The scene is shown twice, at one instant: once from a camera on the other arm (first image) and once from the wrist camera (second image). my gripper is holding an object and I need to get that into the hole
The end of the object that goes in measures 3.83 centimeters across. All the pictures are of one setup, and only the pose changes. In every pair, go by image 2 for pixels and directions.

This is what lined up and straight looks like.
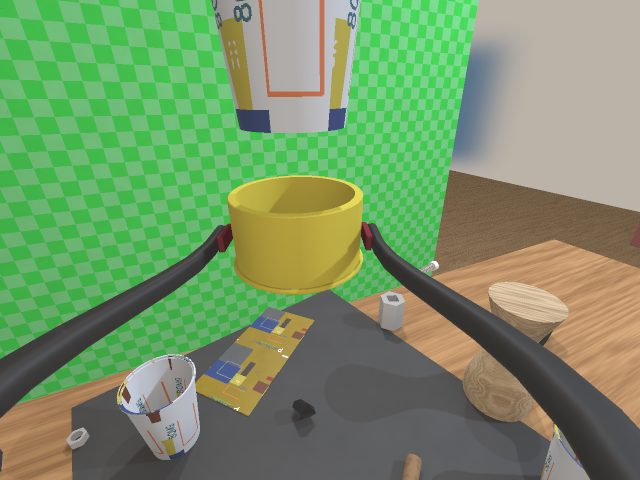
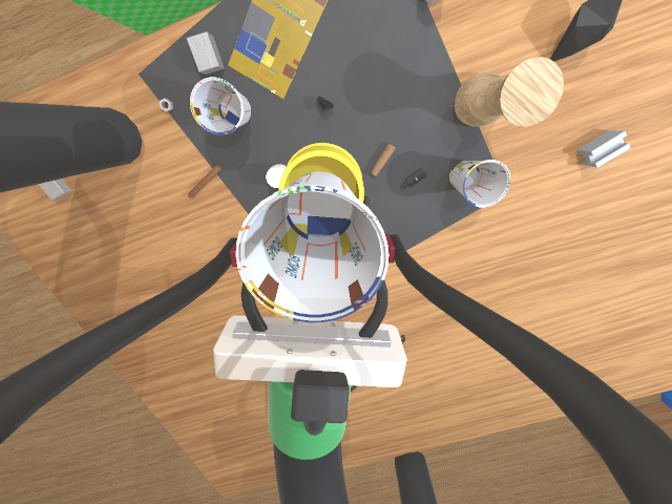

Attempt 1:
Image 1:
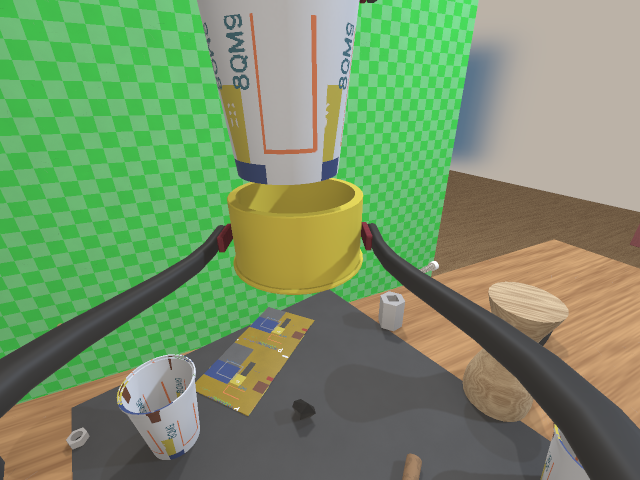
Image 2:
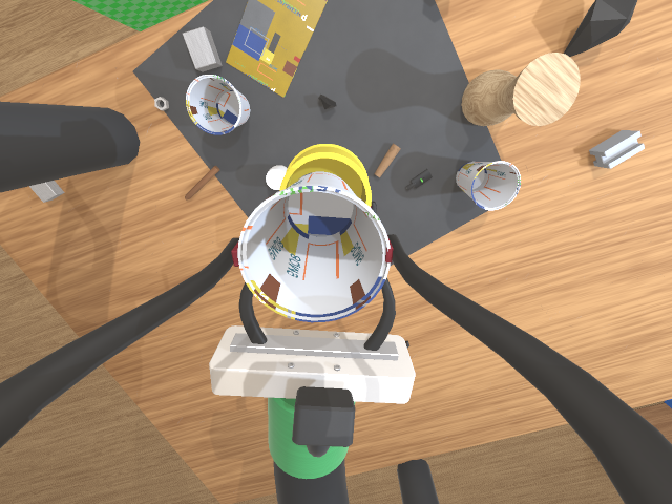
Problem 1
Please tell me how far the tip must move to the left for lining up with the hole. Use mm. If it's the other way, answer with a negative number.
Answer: -2.3

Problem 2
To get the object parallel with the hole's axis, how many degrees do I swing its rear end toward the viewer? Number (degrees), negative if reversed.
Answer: 0

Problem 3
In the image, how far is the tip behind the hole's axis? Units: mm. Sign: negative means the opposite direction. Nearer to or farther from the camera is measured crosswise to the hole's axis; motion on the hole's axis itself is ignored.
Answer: 1.3

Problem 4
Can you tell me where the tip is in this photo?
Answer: (320, 206)

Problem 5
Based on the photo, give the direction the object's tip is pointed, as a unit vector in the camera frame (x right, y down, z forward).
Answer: [-0.02, -0.43, 0.90]

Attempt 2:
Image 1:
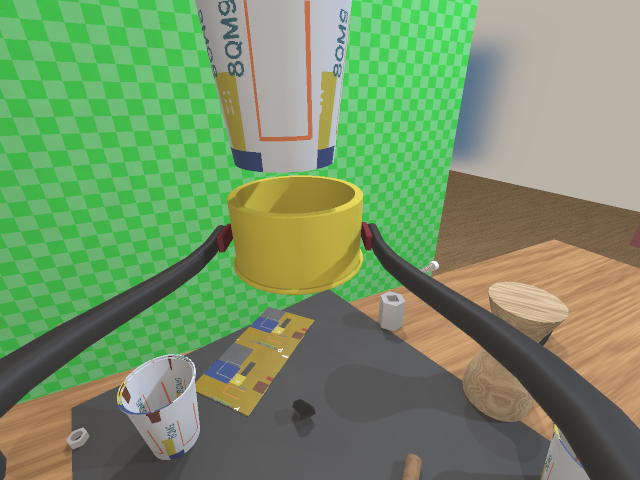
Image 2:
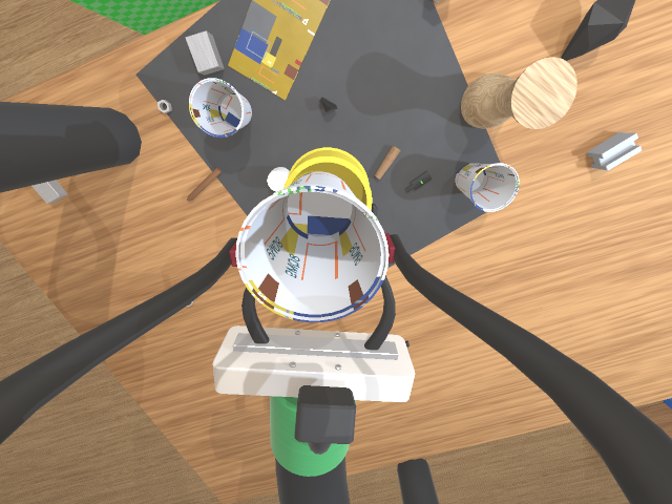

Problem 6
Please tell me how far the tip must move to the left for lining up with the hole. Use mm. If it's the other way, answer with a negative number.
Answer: -3.9

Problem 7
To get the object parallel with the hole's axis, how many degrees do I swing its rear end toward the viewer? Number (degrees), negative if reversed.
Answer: 0

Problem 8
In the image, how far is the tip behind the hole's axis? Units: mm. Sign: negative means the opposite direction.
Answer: -1.3

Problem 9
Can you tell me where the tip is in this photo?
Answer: (320, 206)

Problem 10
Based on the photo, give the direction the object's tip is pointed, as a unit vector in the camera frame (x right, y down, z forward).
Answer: [-0.01, -0.43, 0.90]

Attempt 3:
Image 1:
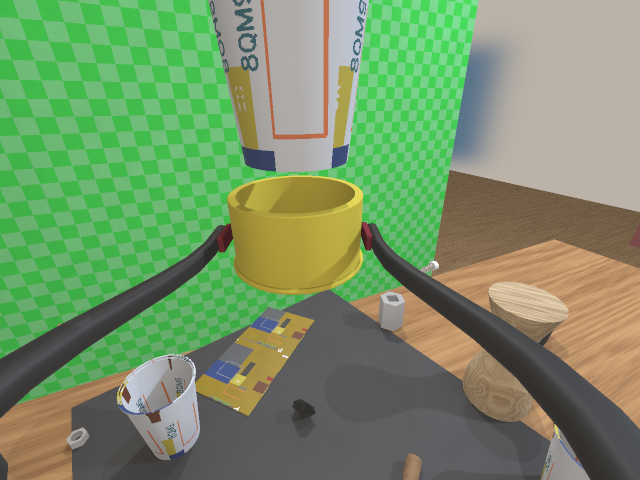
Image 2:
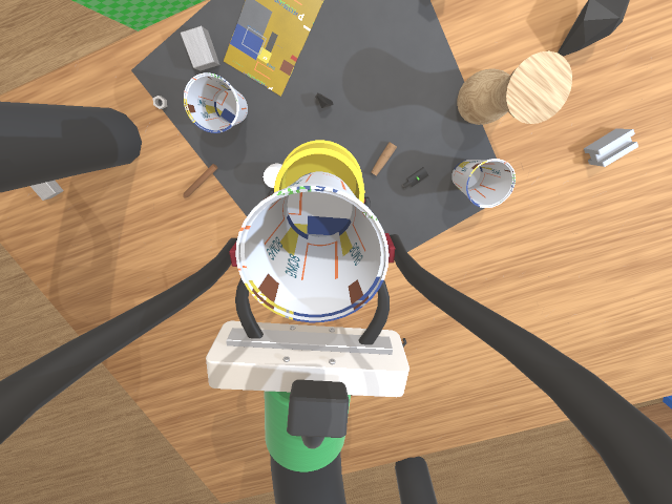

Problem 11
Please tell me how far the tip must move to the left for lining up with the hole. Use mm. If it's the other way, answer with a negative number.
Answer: 1.2

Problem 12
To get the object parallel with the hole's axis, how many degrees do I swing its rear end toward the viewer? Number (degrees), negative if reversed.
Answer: 0

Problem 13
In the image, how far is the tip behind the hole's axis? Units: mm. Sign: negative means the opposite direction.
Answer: 2.6

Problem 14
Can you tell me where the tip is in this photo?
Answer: (320, 206)

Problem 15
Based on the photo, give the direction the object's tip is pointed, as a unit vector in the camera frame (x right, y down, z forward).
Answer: [-0.01, -0.42, 0.91]
